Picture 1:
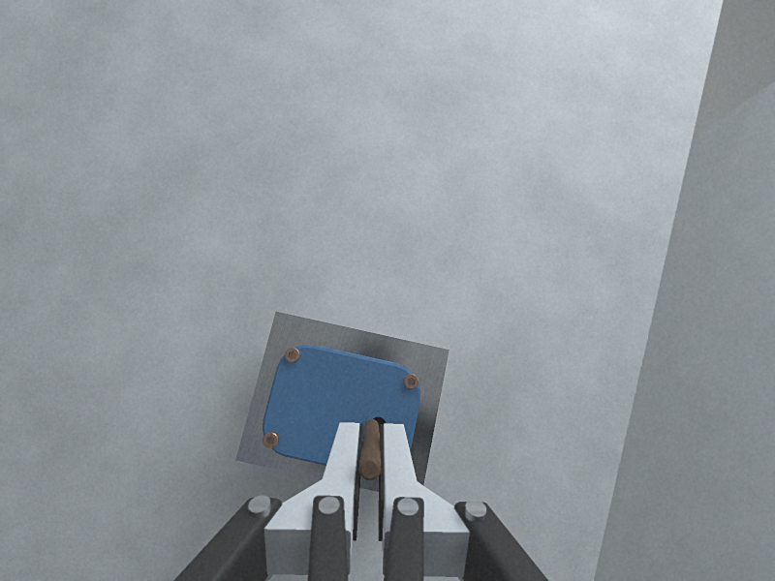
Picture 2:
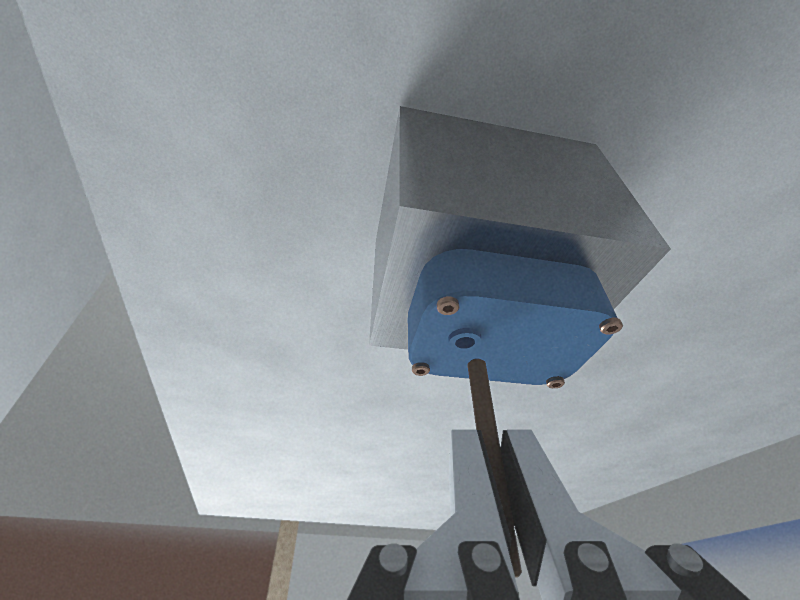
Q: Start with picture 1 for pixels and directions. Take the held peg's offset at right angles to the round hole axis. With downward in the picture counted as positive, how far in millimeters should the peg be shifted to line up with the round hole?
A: +0.7 mm

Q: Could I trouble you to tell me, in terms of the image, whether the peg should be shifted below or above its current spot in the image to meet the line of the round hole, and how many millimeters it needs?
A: Below, 0.7 mm

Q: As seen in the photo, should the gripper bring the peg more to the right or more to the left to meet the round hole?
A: It should bring it more to the right.

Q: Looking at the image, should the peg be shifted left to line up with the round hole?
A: No
